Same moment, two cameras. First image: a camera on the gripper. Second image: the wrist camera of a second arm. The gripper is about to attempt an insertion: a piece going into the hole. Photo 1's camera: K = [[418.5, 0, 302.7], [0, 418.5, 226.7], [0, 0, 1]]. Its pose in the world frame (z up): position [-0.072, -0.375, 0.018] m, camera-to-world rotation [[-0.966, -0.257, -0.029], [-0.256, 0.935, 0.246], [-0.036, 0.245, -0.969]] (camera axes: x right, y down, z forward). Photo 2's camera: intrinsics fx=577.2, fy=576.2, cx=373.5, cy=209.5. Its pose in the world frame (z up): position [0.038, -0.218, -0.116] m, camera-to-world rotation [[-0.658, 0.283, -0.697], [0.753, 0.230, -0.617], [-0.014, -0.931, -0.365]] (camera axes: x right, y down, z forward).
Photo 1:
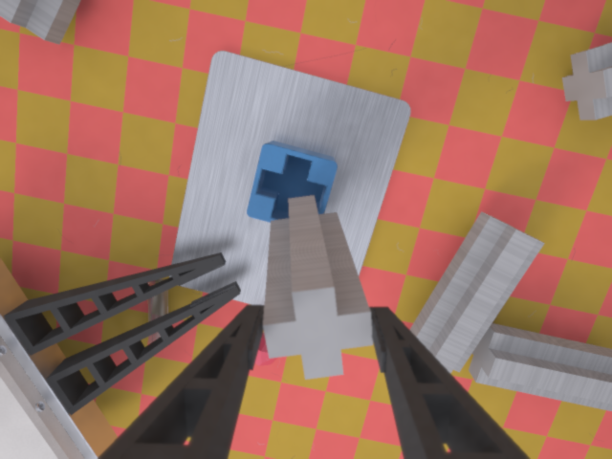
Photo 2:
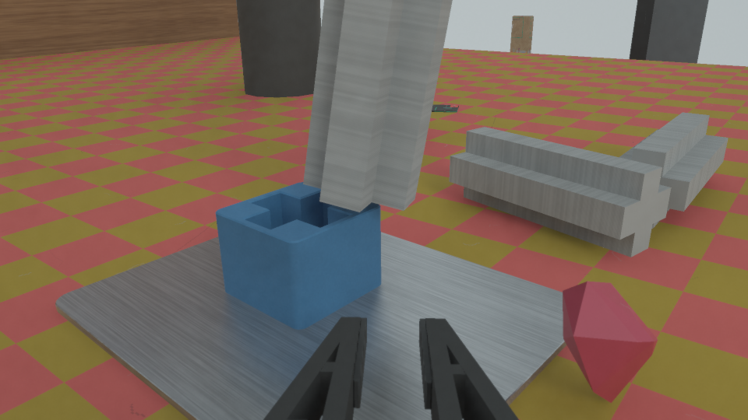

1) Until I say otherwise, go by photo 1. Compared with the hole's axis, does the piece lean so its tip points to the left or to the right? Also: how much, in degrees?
Left, 4.6°
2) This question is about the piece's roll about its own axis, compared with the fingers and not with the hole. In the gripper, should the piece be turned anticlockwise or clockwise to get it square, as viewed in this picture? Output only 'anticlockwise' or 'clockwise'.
clockwise
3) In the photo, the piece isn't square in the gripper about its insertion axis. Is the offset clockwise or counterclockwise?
Counterclockwise
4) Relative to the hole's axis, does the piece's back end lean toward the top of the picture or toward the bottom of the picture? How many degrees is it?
Down, 8.3°
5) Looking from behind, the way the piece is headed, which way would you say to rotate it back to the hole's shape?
Clockwise.
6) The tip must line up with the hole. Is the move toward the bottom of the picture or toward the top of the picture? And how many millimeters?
Up, 17.1 mm
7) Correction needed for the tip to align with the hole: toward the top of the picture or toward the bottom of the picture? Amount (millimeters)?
Up, 17.1 mm
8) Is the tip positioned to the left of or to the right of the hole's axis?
Right
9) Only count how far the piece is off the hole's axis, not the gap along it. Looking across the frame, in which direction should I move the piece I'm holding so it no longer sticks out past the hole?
To the left.
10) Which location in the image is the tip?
(305, 228)
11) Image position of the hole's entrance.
(291, 189)
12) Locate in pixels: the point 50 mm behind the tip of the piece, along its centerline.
(312, 281)
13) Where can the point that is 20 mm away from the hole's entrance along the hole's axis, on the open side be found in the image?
(288, 197)
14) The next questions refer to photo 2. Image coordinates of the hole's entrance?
(298, 207)
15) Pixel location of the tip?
(359, 191)
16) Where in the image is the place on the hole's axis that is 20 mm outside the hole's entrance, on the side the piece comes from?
(294, 142)
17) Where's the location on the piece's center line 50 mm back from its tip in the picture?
(386, 13)
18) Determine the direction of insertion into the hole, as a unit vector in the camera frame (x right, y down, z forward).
[0.01, 0.93, 0.36]
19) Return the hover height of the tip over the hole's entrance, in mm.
5.3 mm
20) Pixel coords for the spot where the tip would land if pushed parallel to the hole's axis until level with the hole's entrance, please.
(359, 208)
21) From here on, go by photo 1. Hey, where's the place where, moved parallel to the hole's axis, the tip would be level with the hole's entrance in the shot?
(305, 225)
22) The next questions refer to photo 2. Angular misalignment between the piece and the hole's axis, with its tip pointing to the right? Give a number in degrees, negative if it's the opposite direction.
-9.5
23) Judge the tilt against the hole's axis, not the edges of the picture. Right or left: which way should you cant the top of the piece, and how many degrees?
Left, 9.5 degrees
